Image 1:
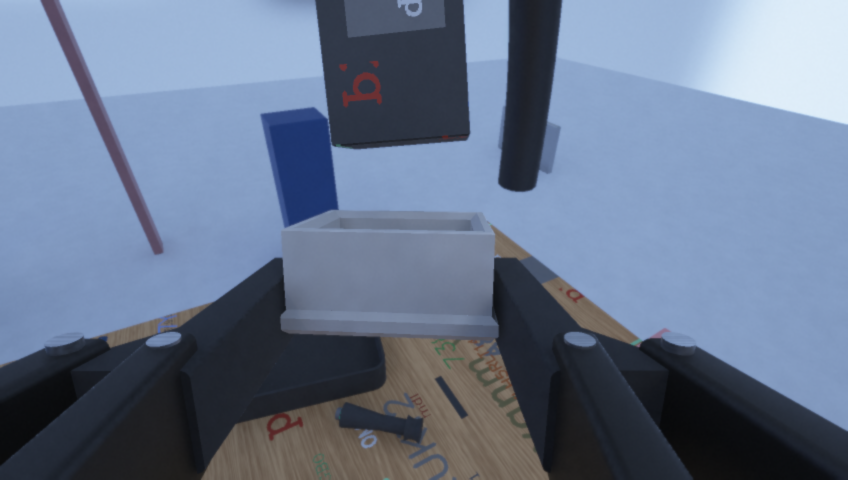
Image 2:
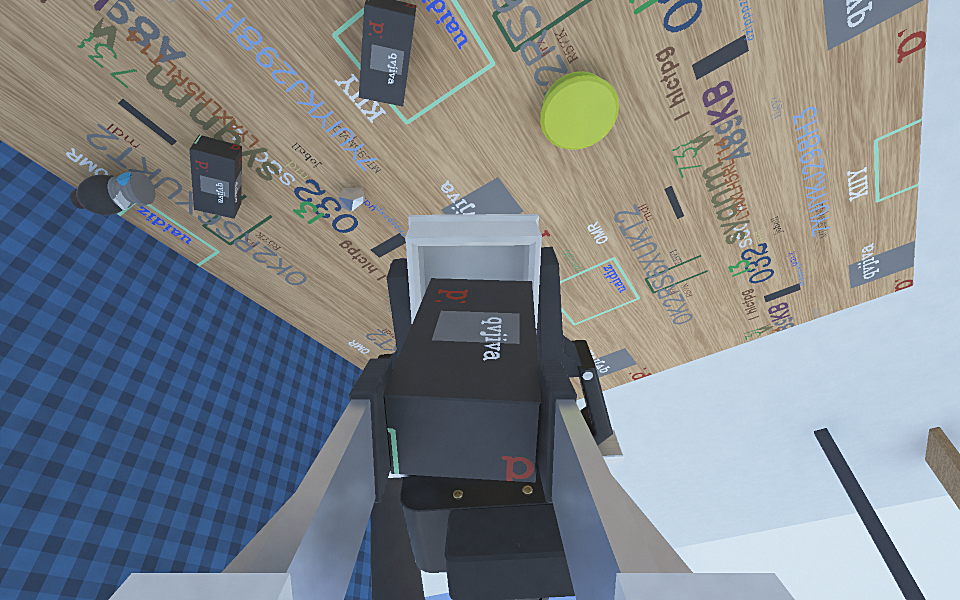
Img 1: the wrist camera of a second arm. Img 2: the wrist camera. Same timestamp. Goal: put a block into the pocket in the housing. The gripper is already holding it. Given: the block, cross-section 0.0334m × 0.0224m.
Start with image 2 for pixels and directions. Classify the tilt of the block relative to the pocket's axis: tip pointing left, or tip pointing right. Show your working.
Tip at [481, 309]
50 mm back along its center line: [467, 400]
If it were straight, that would be at [484, 401]
The difference has a component of 16.3 px left
At about 4.06 px/mm, that's 16.3 / 4.06 = 4.0 mm
Its back end leans asin(4.0 / 50) = 5° that way, so its tip points right
=> right
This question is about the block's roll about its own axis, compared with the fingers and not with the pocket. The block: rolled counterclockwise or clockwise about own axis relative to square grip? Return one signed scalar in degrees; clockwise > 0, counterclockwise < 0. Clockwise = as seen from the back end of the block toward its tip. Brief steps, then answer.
Across its tip, its midline runs from [433, 307] to [529, 311]
Square in the fingers, that would run from [433, 307] to [529, 311]
So it's rolled about 0°
=> 0
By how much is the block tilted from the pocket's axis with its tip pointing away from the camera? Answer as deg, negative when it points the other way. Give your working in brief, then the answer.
If it were straight, the block would be seen about 27° from end-on
It's seen about 27° from end-on
Its back end leans 27 - 27 = 0°
=> 0
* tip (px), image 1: [406, 143]
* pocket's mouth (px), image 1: [397, 219]
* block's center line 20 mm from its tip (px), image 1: [399, 63]
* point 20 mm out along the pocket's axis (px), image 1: [397, 144]
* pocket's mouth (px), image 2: [474, 285]
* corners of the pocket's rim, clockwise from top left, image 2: [417, 247], [530, 246], [527, 320], [421, 320]
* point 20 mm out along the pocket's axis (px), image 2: [474, 309]
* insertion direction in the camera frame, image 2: [0.00, -0.42, 0.91]
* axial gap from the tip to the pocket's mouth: 20.3 mm
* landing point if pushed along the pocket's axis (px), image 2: [480, 285]
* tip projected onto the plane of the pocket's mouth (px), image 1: [406, 219]
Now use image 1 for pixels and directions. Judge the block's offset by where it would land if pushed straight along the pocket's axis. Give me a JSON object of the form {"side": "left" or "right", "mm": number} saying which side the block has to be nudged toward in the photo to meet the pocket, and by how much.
{"side": "left", "mm": 2.4}
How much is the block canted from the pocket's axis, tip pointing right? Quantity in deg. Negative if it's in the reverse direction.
5
